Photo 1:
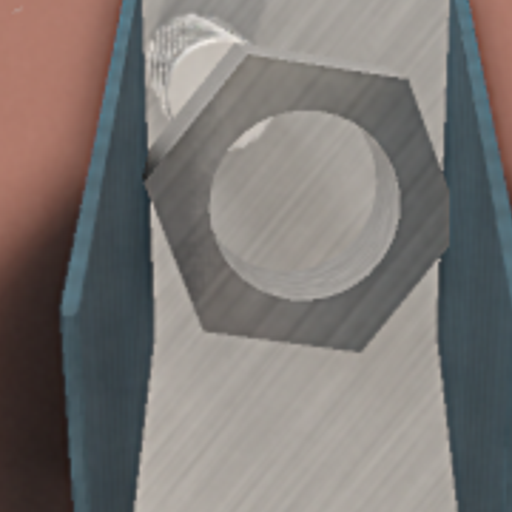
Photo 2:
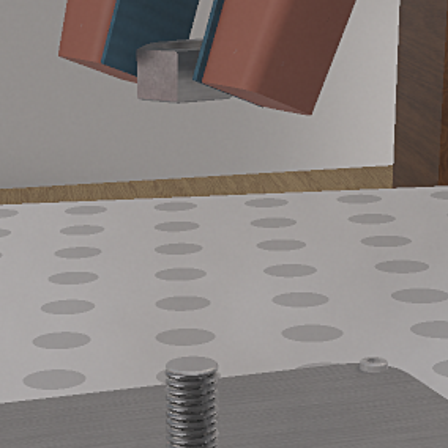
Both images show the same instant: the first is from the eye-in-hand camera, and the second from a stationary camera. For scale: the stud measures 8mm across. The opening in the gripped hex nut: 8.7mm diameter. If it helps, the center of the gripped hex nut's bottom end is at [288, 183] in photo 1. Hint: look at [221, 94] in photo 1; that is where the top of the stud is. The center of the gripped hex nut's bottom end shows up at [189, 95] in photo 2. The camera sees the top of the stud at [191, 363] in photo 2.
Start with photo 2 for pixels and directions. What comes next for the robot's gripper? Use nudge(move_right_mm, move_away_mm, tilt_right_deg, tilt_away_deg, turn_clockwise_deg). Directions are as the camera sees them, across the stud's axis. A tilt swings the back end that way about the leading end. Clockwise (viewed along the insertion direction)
nudge(-0.1, -0.1, 0, 0, 0)
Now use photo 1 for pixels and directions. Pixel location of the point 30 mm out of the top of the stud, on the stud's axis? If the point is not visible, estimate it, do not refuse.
[268, 155]
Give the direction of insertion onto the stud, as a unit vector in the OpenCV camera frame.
[-0.12, -0.17, 0.98]
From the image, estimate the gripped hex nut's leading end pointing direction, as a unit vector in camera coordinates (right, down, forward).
[-0.12, -0.17, 0.98]
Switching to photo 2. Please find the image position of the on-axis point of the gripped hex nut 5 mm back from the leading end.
[189, 58]
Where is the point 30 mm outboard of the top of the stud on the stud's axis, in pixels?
[189, 159]
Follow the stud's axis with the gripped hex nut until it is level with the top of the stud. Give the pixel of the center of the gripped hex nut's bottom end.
[192, 363]
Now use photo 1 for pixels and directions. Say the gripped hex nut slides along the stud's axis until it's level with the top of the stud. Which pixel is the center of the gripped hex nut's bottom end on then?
[220, 97]
